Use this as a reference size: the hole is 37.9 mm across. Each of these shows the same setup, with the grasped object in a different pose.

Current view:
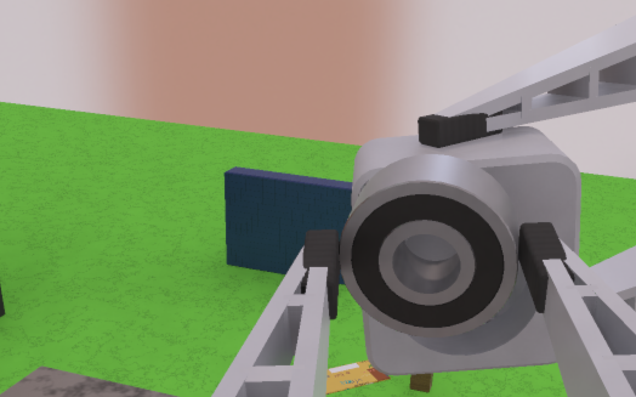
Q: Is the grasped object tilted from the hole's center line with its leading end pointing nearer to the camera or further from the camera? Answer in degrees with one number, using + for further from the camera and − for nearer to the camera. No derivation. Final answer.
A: -4

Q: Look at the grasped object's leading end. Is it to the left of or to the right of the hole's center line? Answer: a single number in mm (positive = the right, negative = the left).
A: -3.8

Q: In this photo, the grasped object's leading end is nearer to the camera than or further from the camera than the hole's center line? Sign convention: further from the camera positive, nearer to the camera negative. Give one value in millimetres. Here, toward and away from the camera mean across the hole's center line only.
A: -18.9
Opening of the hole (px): (465, 287)
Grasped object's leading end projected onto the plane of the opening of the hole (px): (430, 221)

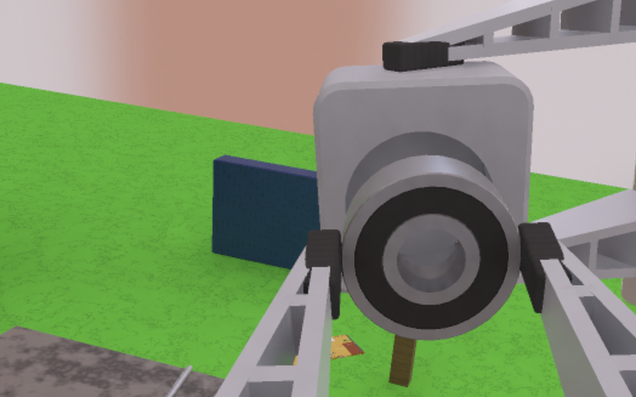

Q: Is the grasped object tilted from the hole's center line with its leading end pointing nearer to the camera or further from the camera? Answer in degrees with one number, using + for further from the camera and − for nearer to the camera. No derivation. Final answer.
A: 0

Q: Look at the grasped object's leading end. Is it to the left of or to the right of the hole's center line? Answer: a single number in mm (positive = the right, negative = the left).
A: 0.0

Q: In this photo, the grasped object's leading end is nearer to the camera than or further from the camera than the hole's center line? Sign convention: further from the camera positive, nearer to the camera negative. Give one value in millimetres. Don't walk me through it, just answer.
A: 0.0
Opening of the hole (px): (420, 206)
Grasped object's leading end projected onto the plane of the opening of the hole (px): (420, 206)
